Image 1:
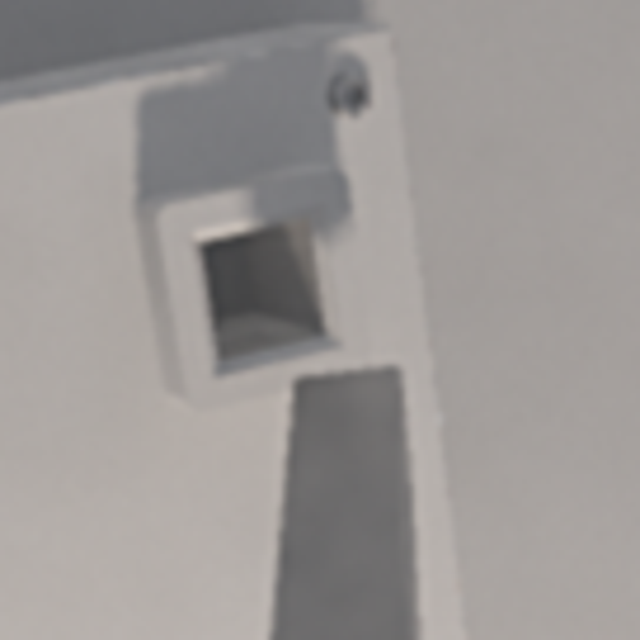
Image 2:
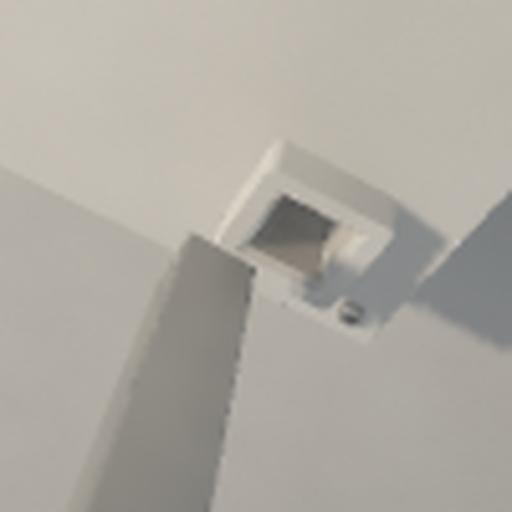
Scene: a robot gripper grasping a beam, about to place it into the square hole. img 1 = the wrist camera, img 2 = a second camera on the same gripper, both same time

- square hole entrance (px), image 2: (300, 244)
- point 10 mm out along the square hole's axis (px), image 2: (287, 295)
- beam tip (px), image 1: (352, 423)
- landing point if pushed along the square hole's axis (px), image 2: (225, 214)
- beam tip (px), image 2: (205, 281)
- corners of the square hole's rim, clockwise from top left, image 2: (282, 199), (356, 238), (316, 286), (245, 250)
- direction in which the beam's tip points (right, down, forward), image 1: [0.04, -0.47, 0.88]
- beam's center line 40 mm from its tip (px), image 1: (349, 600)
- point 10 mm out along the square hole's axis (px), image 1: (308, 303)
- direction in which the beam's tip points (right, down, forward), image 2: [0.00, -0.36, 0.93]
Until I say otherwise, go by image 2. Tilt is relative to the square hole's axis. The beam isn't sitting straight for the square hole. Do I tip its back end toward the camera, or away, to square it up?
Away
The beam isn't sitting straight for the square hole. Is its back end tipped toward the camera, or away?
Toward
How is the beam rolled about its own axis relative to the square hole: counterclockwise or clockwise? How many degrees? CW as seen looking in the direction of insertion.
0°
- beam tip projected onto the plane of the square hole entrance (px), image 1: (298, 400)
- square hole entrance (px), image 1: (268, 291)
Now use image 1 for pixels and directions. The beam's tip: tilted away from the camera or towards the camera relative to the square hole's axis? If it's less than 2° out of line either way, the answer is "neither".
away
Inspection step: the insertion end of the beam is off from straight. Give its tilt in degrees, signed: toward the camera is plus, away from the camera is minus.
-19°
